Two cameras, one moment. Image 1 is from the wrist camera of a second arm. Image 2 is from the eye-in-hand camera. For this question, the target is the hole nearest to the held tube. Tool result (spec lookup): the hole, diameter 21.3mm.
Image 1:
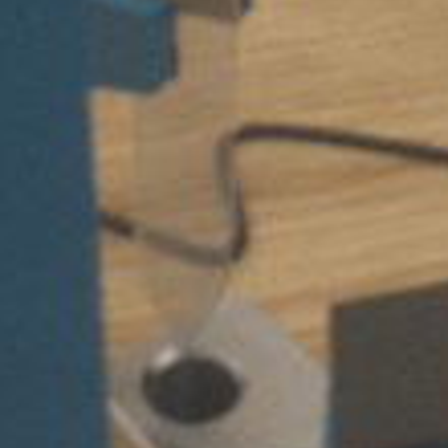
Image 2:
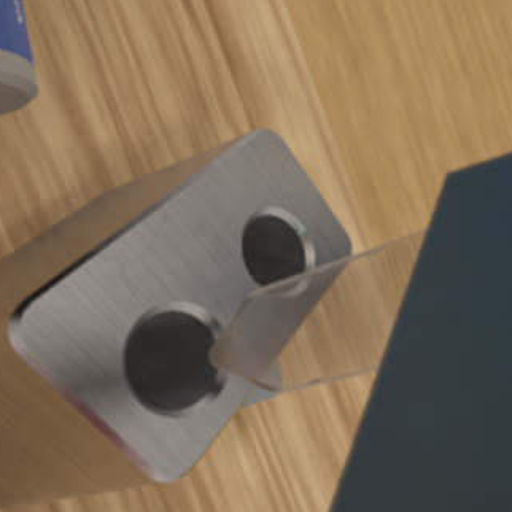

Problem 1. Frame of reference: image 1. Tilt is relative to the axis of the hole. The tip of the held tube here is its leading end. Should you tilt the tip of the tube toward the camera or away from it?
away
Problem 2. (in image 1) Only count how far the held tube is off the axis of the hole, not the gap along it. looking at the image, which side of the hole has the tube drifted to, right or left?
left
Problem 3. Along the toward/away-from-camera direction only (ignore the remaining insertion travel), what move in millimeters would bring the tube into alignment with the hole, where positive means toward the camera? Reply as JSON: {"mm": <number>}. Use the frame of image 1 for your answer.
{"mm": 1.2}
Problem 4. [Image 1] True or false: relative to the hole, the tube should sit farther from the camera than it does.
False
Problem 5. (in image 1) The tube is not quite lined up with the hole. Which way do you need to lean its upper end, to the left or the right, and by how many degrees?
To the left, 2°
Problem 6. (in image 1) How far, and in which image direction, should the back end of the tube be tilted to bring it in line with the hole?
2° to the left
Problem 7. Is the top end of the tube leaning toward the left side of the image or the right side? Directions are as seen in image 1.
Right side
